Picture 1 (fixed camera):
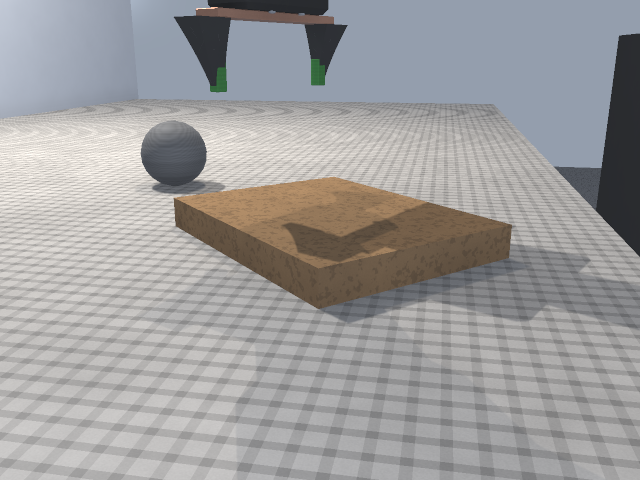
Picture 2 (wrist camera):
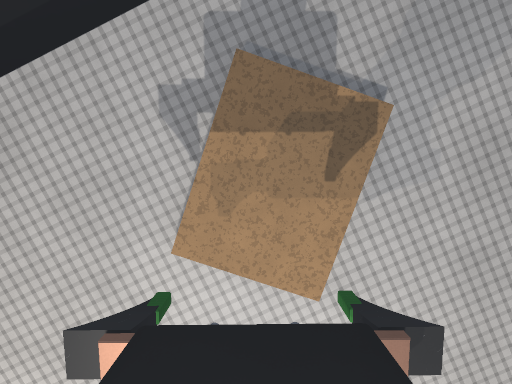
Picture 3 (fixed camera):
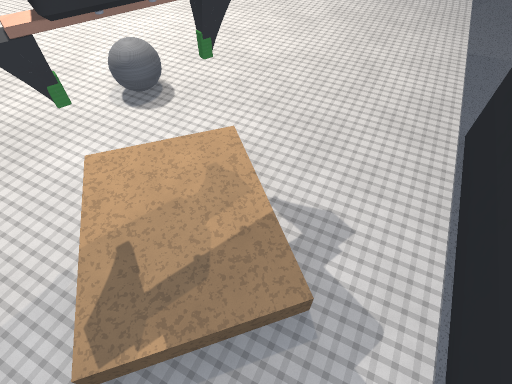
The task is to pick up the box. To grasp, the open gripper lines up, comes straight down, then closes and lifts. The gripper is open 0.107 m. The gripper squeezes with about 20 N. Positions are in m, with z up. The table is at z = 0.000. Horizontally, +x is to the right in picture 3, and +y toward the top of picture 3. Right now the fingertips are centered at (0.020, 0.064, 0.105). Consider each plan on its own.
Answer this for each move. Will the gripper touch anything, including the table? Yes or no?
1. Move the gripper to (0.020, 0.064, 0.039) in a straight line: No
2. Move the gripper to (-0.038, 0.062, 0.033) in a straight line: No
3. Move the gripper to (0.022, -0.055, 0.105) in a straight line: No
